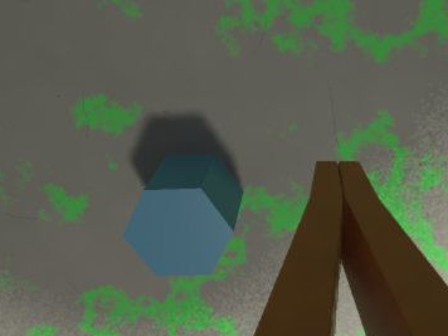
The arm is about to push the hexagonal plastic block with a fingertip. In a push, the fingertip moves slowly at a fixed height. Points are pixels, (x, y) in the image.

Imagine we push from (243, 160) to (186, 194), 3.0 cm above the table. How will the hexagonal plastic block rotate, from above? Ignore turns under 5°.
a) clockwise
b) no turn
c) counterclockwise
c
